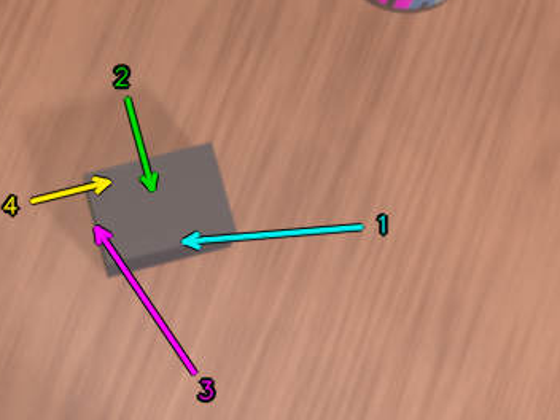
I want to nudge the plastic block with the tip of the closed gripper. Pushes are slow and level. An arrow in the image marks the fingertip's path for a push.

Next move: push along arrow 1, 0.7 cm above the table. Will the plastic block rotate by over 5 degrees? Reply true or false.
true
